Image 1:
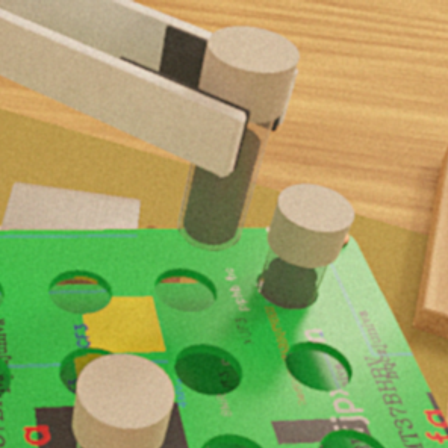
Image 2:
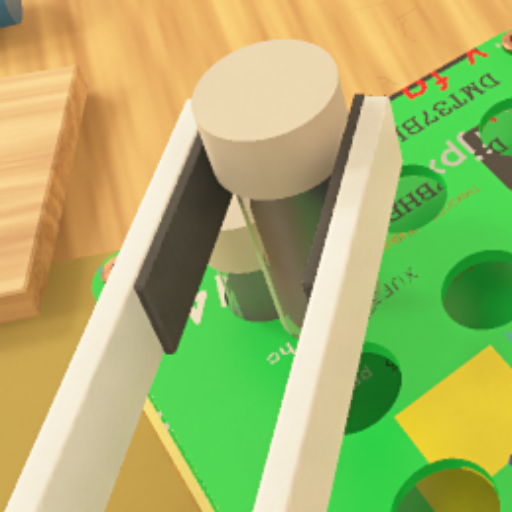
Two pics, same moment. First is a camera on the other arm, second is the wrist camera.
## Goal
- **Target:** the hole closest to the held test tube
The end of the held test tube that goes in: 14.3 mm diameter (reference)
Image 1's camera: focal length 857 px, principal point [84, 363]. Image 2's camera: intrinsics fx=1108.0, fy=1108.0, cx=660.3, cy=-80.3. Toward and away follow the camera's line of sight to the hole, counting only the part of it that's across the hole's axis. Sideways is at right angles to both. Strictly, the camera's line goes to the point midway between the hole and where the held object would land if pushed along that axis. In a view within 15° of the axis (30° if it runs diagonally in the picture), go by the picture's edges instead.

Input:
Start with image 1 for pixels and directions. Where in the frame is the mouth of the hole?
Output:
[185, 289]
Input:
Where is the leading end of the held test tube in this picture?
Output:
[208, 232]
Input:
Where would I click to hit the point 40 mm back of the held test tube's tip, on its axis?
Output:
[249, 67]
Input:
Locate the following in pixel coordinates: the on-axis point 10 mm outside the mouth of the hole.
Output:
[193, 258]
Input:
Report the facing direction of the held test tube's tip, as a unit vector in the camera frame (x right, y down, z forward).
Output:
[-0.09, 0.67, 0.74]
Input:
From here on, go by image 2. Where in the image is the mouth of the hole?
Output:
[350, 386]
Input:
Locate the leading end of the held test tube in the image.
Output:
[331, 302]
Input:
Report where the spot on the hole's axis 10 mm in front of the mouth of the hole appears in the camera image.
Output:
[339, 349]
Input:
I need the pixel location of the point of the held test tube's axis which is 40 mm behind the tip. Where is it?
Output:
[272, 109]
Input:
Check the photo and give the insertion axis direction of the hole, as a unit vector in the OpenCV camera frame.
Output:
[0.00, 0.80, 0.60]
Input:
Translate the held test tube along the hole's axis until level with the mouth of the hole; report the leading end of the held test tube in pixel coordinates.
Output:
[353, 374]
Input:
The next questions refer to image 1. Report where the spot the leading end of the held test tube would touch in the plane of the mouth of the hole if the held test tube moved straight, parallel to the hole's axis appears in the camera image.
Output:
[193, 293]
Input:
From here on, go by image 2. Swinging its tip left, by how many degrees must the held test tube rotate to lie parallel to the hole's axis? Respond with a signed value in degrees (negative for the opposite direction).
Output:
0
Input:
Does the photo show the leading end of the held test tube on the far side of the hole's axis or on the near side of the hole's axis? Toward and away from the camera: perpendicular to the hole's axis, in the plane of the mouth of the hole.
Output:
far side
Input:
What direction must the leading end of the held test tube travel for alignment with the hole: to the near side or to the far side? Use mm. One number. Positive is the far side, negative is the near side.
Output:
-1.9
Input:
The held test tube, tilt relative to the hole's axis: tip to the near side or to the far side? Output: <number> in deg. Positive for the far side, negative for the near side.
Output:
0
